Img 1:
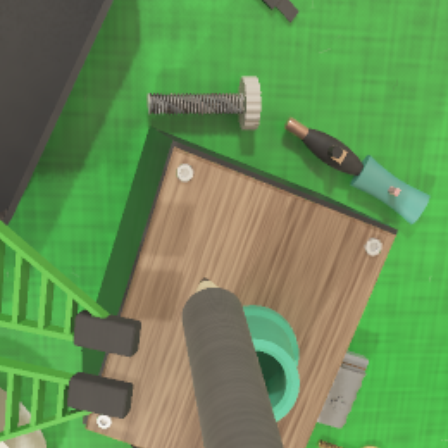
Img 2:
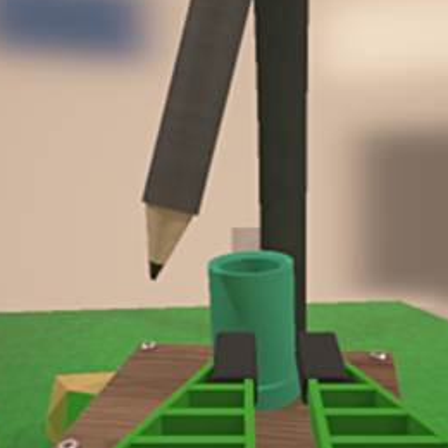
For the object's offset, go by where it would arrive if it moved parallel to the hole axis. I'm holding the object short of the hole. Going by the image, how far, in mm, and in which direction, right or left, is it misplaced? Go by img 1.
13 mm, left
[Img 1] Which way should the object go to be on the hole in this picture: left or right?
right
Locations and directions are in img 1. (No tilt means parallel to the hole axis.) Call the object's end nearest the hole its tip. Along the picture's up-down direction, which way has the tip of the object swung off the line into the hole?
Upward
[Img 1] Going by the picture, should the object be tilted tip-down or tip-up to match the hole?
tip-down
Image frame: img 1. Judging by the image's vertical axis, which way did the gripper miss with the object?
Up
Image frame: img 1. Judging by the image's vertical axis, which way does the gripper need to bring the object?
Down
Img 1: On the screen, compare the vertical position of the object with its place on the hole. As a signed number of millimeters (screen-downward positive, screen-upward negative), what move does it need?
+29 mm
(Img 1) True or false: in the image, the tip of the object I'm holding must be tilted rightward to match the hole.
True
